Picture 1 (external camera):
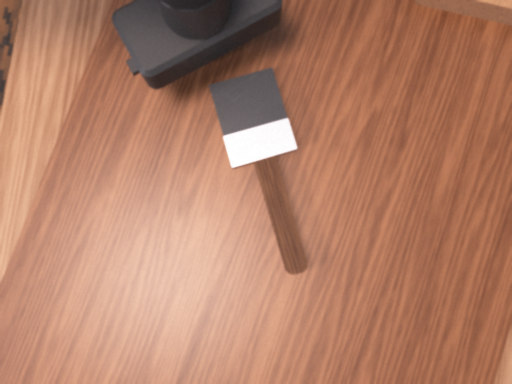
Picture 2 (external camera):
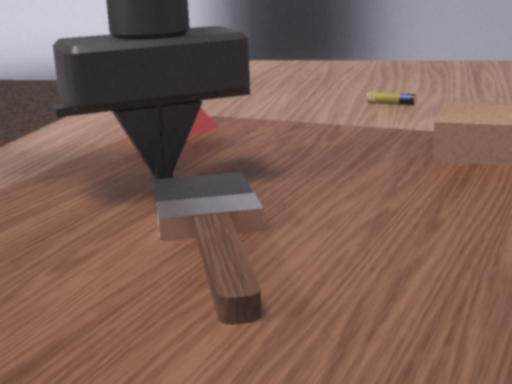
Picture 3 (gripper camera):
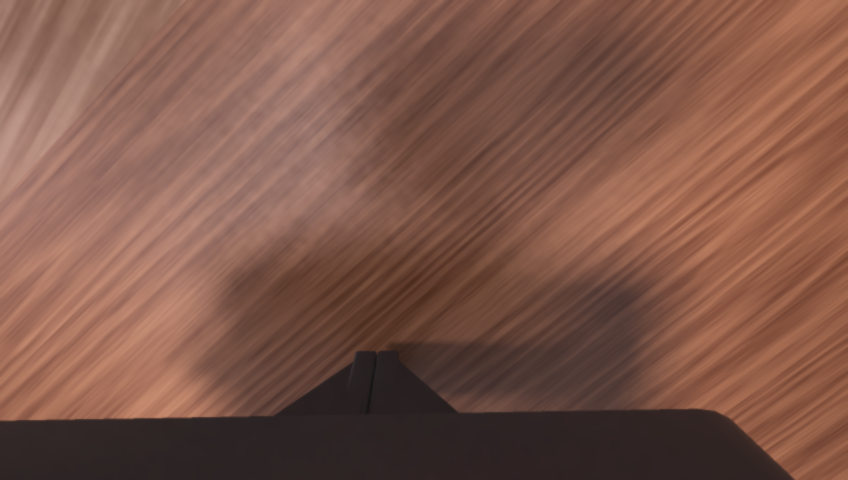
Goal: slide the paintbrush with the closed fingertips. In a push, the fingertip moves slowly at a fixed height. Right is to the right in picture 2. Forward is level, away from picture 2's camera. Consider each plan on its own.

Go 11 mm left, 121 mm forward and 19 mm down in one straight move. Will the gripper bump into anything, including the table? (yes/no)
yes

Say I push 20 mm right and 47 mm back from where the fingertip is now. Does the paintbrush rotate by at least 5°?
No.

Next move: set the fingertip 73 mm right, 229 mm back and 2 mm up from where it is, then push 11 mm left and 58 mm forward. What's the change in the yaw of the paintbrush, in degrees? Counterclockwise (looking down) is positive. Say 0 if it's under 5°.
0

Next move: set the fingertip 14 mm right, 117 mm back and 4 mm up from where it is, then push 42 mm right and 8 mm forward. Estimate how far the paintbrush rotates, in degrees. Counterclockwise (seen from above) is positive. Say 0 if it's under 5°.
24

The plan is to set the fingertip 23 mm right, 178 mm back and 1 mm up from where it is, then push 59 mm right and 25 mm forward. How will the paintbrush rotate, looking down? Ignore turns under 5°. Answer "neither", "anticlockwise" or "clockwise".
anticlockwise

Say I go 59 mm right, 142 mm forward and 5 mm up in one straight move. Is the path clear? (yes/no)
yes
